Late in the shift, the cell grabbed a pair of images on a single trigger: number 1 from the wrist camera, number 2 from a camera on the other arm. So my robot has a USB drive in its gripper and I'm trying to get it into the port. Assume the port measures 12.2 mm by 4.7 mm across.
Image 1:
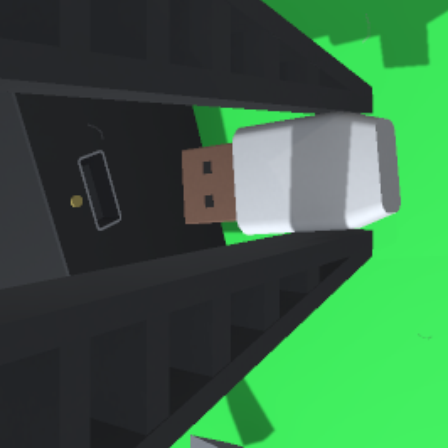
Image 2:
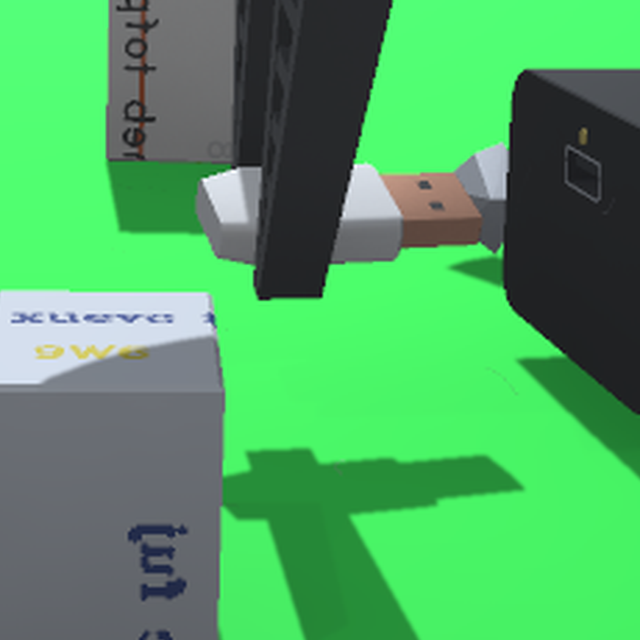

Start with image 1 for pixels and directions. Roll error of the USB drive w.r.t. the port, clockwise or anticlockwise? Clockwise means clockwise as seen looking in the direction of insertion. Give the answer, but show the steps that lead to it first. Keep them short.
Across its tip, its midline runs from (190, 150) to (194, 223)
Matched to the port, that would run from (181, 152) to (202, 221)
So it's rolled about 19° clockwise
So: clockwise

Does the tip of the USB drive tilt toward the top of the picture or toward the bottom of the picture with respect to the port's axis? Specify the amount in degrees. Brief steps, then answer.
Tip at (192, 187)
30 mm back along its center line: (347, 169)
If it were straight, that would be at (351, 183)
The difference has a component of 13.3 px toward the top of the picture
At about 7.13 px/mm, that's 13.3 / 7.13 = 1.9 mm
Its back end leans asin(1.9 / 30) = 4° that way, so its tip points toward the bottom of the picture
So: 4° down

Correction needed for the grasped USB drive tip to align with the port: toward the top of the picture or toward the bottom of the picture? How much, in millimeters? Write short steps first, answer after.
Tip at (192, 187), port at (100, 190)
Gap along the axis ≈ 16.2 mm
Pushed straight in, it lands at (123, 188)
Its miss has a component of 0.9 px toward the top of the picture
Scale that way ≈ 5.78 px/mm
Offset = 0.9 / 5.78 = 0.2 mm
So: 0.2 mm down

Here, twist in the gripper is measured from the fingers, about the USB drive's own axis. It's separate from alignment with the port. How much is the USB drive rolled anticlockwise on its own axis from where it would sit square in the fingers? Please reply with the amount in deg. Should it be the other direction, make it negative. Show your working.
Across its tip, its midline runs from (190, 150) to (194, 223)
Square in the fingers, that would run from (189, 150) to (195, 223)
So it's rolled about 2° clockwise
So: -2

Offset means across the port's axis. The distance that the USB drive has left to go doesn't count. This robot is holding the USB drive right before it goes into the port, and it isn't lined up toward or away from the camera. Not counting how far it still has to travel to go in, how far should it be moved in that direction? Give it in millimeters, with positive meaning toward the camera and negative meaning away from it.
+5.1 mm

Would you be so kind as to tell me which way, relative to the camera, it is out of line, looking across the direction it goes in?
Away from the camera

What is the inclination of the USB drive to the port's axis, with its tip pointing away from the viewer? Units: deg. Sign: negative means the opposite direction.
1
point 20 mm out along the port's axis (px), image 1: (187, 188)
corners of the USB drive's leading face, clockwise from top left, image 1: (180, 150), (199, 151), (203, 223), (184, 224)
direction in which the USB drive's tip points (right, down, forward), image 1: [-0.84, 0.11, 0.53]
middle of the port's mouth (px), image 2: (582, 173)
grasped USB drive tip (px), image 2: (466, 208)
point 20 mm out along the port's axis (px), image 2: (445, 176)
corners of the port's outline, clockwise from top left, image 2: (567, 147), (600, 166), (598, 200), (565, 180)
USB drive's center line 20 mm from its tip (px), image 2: (328, 213)
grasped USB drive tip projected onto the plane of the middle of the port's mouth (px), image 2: (576, 205)

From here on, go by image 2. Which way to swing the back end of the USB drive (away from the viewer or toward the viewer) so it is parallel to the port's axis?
away
